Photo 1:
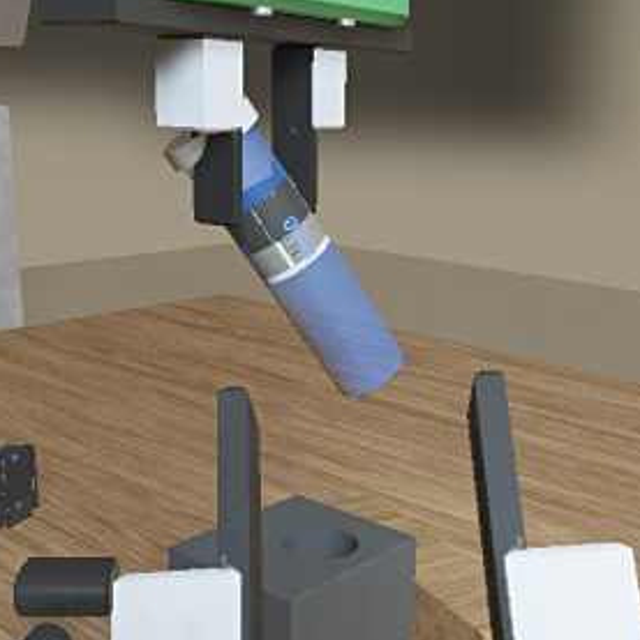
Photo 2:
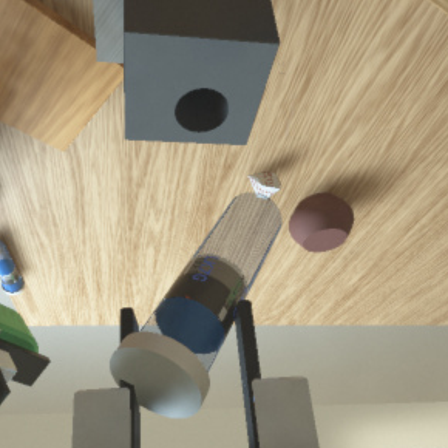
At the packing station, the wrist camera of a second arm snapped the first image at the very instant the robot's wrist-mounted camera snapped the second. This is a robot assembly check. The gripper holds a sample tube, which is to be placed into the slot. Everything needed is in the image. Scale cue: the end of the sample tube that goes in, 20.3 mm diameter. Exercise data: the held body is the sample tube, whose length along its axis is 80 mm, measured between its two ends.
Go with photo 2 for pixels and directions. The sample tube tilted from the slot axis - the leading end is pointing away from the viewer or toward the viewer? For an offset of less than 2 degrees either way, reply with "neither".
Away
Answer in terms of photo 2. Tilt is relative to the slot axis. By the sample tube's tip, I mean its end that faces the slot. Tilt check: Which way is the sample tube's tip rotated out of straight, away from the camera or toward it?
The tip is rotated 27° away from the camera.
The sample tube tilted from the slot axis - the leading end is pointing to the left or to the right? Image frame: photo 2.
Right
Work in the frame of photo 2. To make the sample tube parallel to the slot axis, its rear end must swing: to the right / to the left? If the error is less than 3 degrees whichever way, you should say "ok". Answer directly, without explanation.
Right
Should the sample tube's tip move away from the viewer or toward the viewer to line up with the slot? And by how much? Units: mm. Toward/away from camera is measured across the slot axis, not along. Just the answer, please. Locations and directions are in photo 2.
8.3 mm toward
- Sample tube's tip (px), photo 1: (373, 375)
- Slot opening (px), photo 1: (321, 543)
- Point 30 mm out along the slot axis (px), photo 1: (322, 441)
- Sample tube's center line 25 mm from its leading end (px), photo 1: (325, 304)
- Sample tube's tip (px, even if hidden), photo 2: (254, 217)
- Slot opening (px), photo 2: (201, 111)
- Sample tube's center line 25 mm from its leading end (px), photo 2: (231, 255)
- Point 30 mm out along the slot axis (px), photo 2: (207, 172)
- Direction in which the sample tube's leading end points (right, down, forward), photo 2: [0.40, -0.63, 0.67]
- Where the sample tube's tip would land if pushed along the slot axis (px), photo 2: (240, 121)
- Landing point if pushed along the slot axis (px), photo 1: (368, 529)
